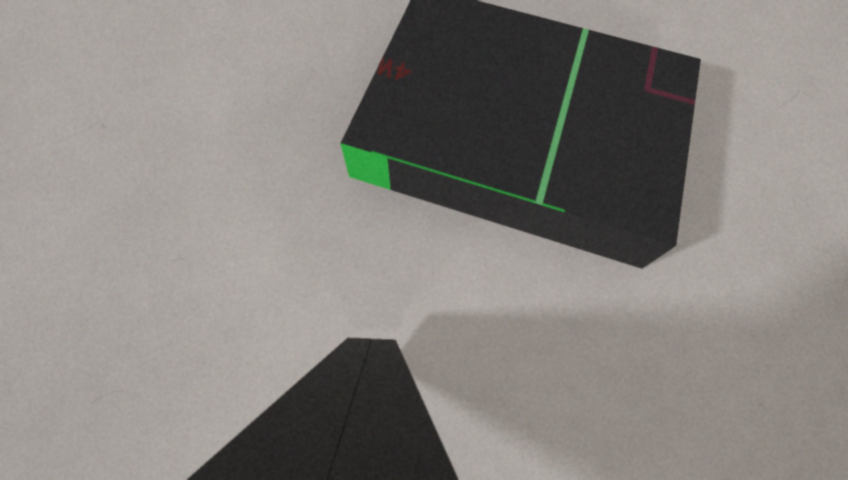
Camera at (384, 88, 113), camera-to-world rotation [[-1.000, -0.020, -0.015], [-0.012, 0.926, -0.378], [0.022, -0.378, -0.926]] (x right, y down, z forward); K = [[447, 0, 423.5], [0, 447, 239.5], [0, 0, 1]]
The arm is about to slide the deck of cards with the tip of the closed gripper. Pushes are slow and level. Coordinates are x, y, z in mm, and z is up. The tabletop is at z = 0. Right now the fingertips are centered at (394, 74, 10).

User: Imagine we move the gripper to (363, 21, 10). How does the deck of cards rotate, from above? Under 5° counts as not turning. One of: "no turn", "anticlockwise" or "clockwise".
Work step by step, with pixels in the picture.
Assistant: The push goes from (372, 357) to (497, 160).
In the picture, it goes mostly up.
The center of mass is at (523, 118).
The push's line passes through the center of mass.
Pushing up, through the center of mass, slides it with almost no turn.
Answer: no turn

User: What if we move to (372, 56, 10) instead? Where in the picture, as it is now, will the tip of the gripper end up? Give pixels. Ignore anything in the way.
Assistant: (465, 283)

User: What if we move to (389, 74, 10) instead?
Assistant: (395, 357)
